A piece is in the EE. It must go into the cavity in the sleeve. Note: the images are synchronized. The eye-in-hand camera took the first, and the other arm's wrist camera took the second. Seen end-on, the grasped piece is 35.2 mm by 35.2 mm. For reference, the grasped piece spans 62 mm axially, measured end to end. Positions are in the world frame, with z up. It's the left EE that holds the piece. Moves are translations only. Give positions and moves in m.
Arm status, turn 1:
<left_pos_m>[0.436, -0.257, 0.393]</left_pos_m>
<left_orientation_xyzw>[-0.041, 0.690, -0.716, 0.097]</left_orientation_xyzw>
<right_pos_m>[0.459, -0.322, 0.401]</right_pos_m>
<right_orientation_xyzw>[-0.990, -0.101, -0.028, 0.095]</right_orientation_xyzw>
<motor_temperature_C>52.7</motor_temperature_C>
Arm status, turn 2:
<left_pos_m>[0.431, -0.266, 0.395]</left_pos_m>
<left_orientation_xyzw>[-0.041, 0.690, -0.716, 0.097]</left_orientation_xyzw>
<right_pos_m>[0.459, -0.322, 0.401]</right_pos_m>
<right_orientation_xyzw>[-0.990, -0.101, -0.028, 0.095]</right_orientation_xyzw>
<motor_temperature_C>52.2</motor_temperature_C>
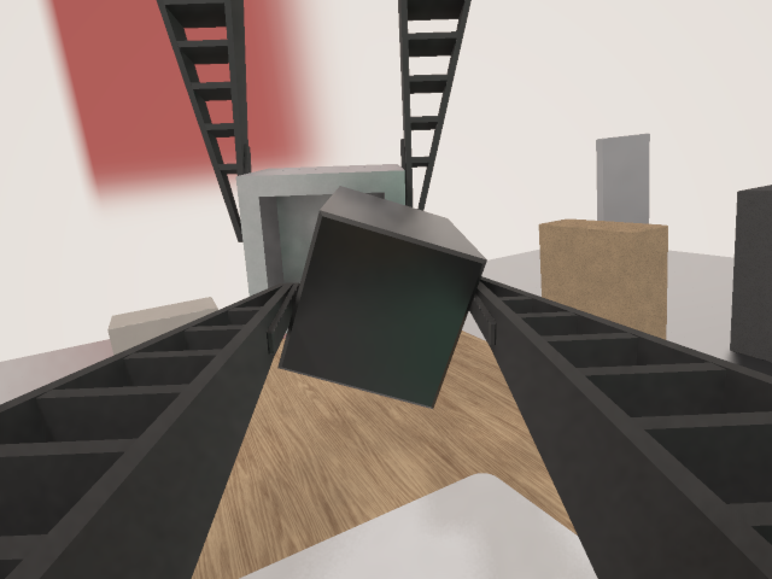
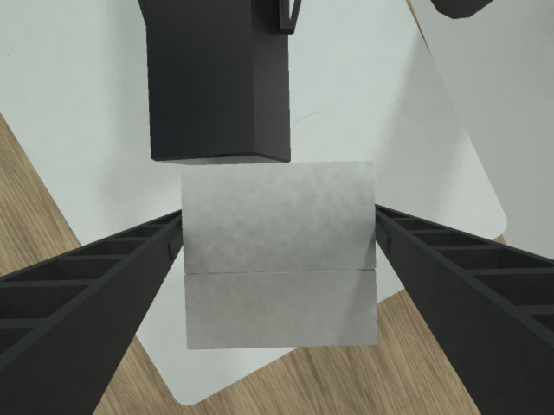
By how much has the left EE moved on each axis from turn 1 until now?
[-0.005, -0.009, 0.002]
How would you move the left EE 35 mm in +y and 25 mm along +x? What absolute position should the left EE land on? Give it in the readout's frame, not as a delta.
[0.456, -0.231, 0.395]
